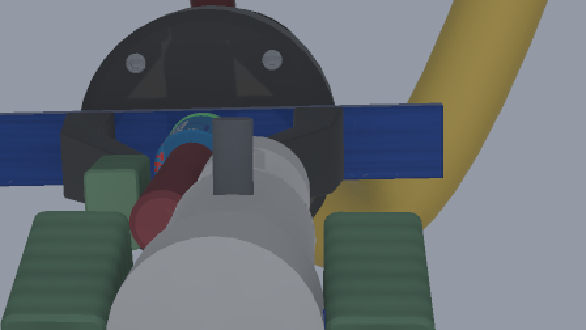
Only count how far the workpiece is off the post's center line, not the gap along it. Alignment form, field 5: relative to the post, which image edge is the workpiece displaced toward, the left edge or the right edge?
Right edge
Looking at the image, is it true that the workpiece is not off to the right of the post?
No
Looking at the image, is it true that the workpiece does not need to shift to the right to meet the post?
Yes
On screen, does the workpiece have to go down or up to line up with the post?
Down
